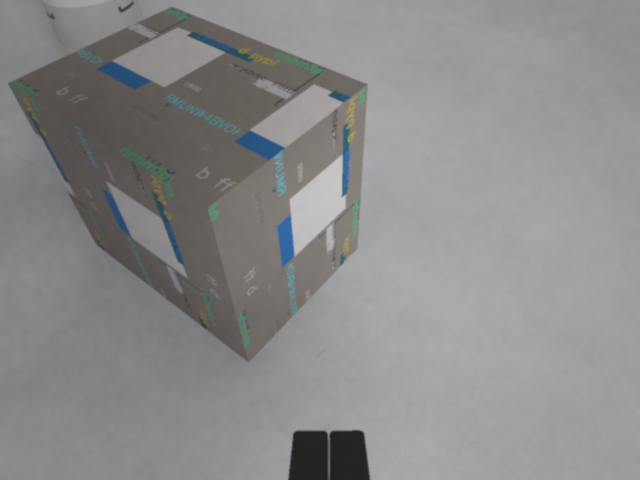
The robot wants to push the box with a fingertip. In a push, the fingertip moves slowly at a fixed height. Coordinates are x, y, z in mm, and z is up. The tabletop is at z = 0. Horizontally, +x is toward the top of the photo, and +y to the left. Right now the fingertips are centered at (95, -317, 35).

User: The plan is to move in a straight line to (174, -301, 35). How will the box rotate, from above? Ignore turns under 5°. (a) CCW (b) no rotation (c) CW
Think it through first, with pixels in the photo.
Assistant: The push goes from (328, 444) to (271, 180).
In the photo, it goes mostly up.
The center of mass is at (208, 178). Projected to the push's height, it's at (207, 173).
The push's line passes right of the center of mass.
Pushing up, right of the center of mass, turns it counterclockwise.
Answer: a

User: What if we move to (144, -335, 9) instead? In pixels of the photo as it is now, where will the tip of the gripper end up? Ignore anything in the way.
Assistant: (384, 310)

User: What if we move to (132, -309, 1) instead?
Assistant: (299, 361)
